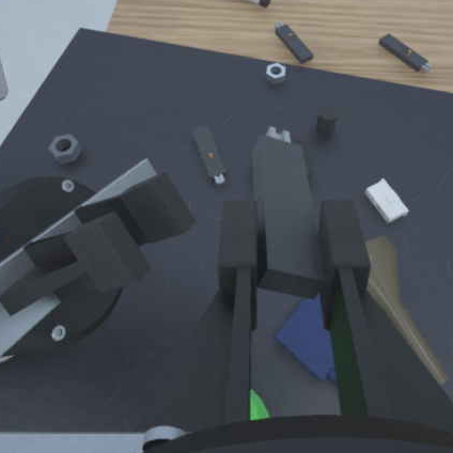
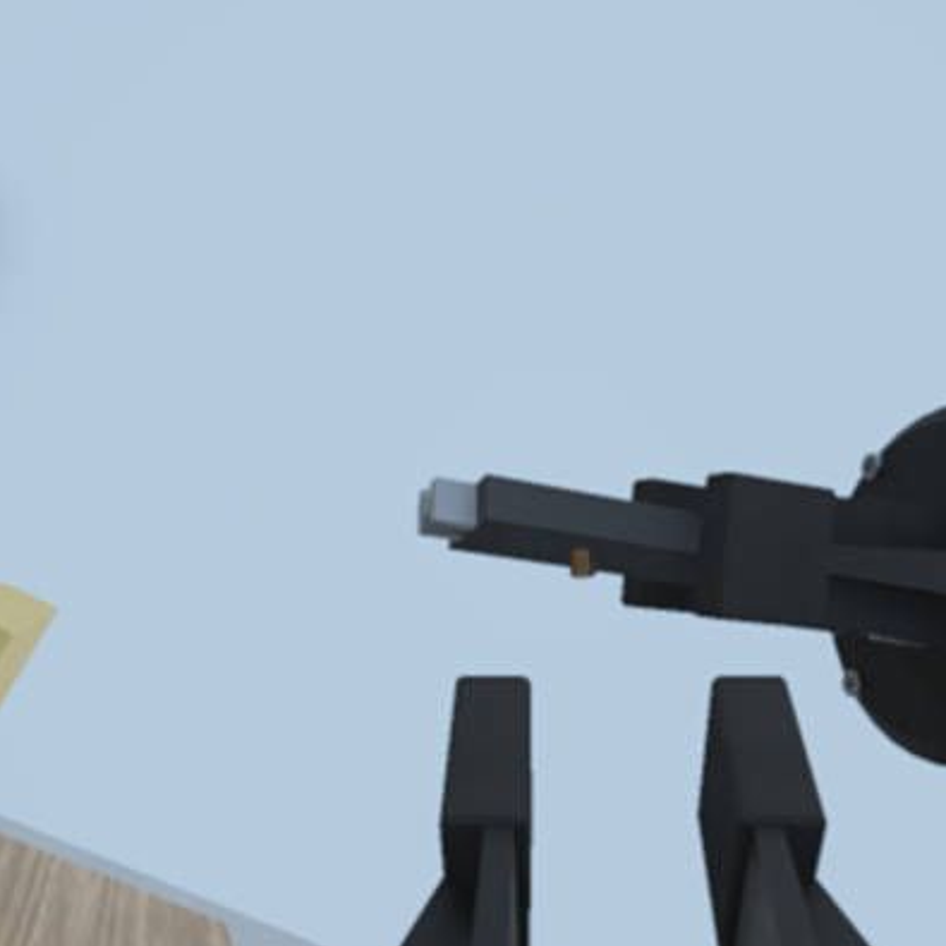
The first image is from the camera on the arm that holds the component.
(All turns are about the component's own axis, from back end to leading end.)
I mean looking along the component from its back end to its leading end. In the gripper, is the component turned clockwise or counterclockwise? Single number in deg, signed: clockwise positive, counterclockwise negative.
20.0
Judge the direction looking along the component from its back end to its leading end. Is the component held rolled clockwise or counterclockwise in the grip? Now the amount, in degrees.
clockwise, 20.0 degrees
